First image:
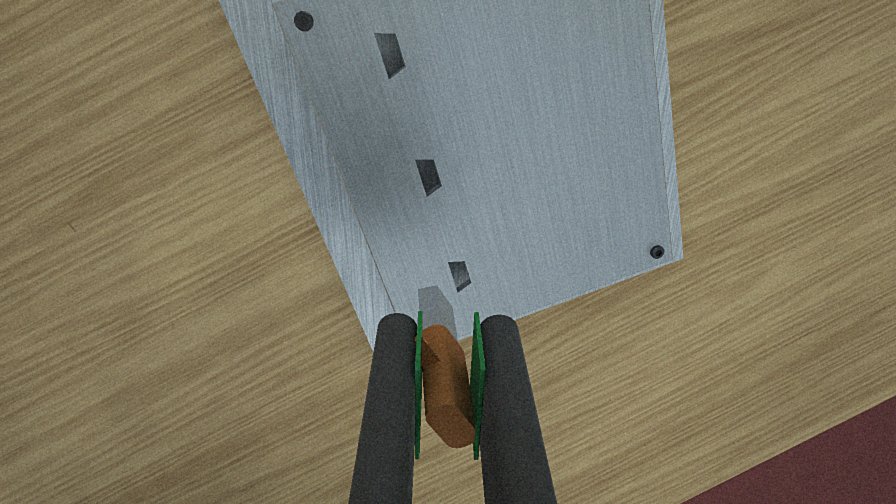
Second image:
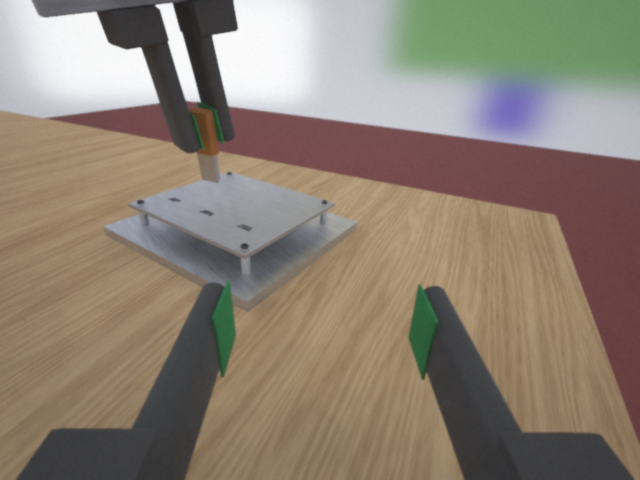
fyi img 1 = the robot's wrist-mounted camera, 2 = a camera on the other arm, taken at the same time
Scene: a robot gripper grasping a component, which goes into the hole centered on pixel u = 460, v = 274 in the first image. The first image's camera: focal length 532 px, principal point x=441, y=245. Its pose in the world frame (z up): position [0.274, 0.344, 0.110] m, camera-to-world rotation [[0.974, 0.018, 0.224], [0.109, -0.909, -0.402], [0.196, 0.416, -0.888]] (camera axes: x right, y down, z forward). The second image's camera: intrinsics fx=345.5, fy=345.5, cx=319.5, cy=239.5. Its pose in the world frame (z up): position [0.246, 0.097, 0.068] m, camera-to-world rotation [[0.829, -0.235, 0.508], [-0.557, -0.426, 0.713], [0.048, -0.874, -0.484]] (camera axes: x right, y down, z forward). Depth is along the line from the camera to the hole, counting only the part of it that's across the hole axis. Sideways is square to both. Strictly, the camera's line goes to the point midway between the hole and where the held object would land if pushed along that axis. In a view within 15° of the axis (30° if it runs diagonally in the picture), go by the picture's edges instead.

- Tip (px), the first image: x=436, y=299
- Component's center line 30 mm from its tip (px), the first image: x=448, y=394
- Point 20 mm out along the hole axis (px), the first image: x=477, y=309
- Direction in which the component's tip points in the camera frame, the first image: [-0.08, -0.52, 0.85]
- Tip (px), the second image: x=212, y=179
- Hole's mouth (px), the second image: x=245, y=227
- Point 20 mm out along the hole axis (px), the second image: x=243, y=196
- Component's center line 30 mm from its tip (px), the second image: x=203, y=126
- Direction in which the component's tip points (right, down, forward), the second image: [-0.03, 0.78, 0.62]
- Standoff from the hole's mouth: 29.0 mm
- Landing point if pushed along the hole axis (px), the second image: x=217, y=226
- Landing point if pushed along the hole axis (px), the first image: x=417, y=248
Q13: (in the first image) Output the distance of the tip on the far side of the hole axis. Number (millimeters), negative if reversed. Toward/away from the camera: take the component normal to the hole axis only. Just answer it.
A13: -13.9
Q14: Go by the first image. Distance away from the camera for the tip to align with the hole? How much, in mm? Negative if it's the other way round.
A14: 13.9
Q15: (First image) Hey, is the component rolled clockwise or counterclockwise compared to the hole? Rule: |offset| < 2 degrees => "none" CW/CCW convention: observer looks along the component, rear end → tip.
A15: Counterclockwise
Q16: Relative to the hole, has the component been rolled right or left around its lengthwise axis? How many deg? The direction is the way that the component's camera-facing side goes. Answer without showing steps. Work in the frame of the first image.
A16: Left, 13.9 degrees
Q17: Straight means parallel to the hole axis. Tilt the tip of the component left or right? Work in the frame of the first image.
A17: Left
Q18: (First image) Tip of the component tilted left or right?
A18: Right
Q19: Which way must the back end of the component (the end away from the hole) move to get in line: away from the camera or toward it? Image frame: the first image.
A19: Toward it
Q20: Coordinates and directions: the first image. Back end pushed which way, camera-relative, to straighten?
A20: Toward the camera.
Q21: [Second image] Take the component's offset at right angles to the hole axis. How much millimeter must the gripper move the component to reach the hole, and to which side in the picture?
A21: 15.9 mm to the right
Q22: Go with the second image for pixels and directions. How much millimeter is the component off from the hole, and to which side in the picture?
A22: 15.9 mm to the left
